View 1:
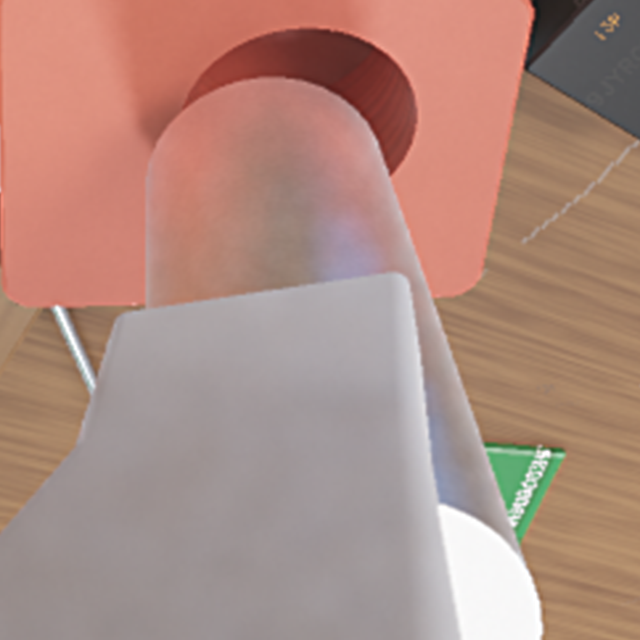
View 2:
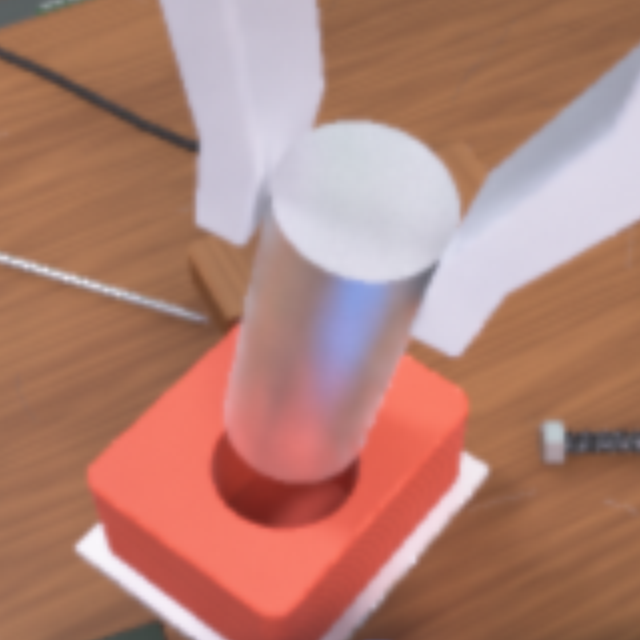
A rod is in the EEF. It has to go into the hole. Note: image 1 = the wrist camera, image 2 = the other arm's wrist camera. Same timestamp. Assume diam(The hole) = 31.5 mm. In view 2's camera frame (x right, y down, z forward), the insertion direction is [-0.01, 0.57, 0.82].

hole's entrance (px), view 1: (300, 126)
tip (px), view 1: (266, 186)
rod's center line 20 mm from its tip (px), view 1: (280, 269)
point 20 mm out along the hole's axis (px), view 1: (315, 227)
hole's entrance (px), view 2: (285, 463)
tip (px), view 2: (296, 415)
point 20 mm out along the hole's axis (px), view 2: (282, 410)
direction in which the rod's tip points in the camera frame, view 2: [-0.18, 0.46, 0.87]
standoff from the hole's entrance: 11.2 mm
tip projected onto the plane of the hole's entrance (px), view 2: (298, 444)
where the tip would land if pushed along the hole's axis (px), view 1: (260, 132)

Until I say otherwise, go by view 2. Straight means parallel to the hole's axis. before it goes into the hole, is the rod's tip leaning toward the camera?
no

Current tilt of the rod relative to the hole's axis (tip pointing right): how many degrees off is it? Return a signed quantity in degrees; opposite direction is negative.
-9

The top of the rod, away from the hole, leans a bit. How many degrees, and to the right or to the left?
9° to the right

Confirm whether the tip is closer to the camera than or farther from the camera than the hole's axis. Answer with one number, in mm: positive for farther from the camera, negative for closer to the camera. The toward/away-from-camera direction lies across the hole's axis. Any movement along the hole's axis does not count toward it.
4.5

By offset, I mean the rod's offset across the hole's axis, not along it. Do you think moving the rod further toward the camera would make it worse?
No
